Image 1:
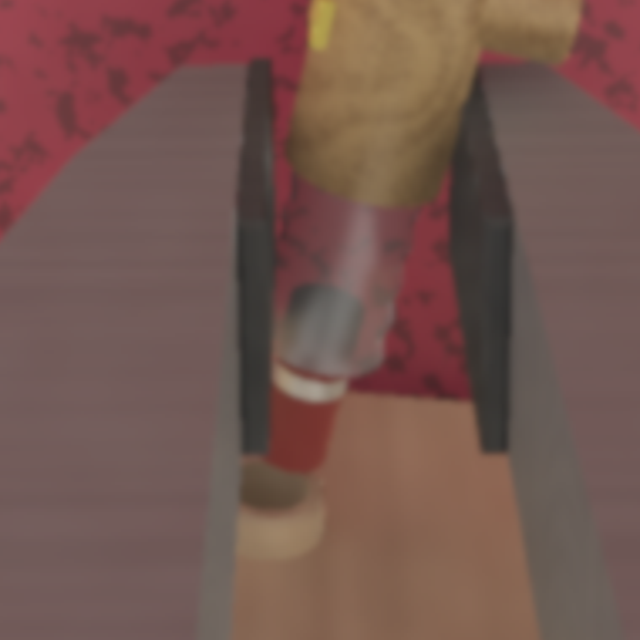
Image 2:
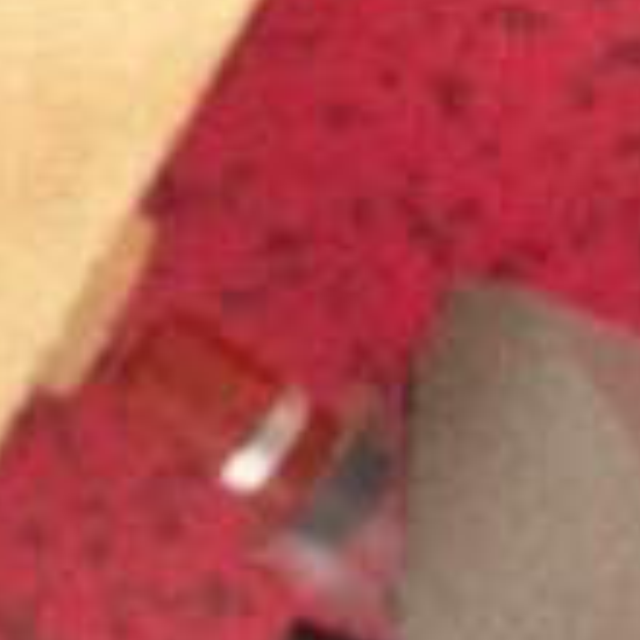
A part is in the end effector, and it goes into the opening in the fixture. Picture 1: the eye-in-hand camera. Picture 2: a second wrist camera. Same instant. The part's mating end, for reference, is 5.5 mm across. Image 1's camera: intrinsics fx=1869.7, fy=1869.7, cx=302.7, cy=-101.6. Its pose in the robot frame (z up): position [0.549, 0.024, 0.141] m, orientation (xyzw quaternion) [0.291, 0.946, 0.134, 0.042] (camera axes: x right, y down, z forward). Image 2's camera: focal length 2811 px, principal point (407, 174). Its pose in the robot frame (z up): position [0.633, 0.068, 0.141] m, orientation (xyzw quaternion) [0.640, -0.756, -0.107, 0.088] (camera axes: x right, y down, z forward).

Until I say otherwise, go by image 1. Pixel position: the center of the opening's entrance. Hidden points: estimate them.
(267, 485)

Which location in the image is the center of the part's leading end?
(289, 451)

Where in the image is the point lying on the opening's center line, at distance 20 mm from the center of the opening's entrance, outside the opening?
(293, 237)

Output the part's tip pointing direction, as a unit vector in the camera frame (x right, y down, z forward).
[-0.22, 0.94, 0.27]

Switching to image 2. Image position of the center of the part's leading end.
(141, 349)

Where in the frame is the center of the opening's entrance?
(113, 312)

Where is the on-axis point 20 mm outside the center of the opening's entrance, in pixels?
(496, 521)

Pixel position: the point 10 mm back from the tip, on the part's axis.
(316, 474)

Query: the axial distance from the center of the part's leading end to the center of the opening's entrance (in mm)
2.1

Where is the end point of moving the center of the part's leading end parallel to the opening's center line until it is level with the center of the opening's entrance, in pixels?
(101, 327)

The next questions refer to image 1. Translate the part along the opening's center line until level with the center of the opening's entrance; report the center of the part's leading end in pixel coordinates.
(286, 476)

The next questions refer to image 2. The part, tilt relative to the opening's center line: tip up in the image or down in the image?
Up

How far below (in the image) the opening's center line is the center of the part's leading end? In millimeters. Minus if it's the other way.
0.8

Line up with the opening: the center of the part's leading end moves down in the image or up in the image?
Up

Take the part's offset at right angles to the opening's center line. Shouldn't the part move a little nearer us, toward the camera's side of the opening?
Yes

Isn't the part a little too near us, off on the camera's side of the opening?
No
